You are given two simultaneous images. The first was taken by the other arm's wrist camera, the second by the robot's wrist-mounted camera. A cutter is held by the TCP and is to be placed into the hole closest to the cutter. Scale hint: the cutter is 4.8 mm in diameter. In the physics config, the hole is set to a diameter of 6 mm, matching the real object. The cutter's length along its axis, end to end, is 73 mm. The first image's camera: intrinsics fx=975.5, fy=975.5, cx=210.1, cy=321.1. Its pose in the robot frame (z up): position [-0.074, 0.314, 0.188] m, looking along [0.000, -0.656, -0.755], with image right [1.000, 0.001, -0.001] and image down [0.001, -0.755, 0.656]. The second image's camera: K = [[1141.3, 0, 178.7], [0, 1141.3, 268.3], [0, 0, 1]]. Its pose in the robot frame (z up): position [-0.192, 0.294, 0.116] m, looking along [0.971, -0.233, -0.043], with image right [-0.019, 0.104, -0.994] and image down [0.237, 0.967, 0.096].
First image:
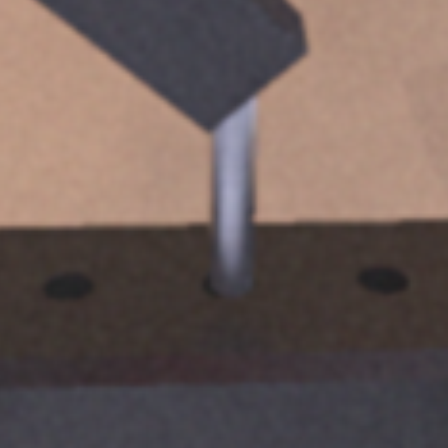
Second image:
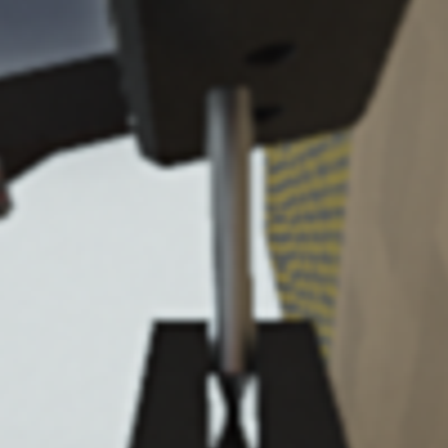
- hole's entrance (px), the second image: (269, 55)
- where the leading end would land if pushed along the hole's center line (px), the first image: (231, 307)
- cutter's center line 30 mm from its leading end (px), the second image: (232, 354)
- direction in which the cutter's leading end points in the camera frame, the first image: [0.01, 0.68, 0.73]
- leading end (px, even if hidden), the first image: (231, 284)
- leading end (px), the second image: (230, 90)
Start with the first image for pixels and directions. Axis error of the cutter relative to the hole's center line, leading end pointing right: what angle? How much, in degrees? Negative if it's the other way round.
0.2
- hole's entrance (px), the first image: (227, 282)
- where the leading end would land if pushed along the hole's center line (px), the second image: (224, 66)
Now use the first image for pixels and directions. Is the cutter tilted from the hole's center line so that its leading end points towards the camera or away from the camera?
away
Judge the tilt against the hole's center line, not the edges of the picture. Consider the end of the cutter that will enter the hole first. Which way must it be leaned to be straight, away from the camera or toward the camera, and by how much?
Toward the camera, 12.7°
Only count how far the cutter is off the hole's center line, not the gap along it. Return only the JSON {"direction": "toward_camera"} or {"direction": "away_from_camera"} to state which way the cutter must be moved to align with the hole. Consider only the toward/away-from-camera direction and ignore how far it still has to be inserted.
{"direction": "away_from_camera"}
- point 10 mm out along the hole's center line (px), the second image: (290, 137)
